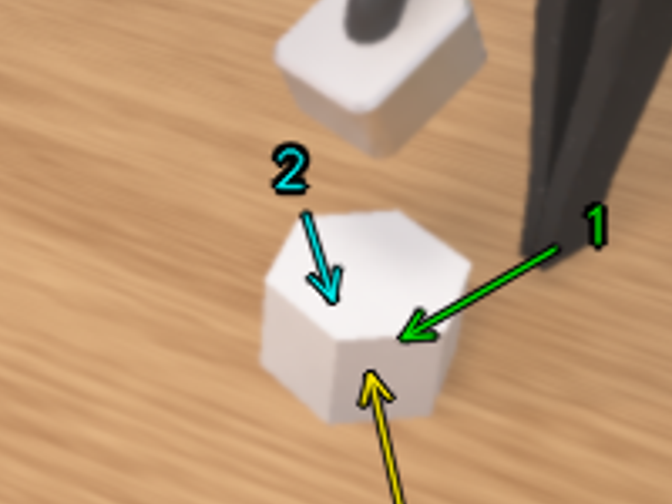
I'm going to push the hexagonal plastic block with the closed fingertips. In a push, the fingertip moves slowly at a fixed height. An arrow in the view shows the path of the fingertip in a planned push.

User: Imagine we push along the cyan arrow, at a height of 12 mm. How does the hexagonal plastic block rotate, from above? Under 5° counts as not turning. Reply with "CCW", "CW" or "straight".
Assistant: CCW
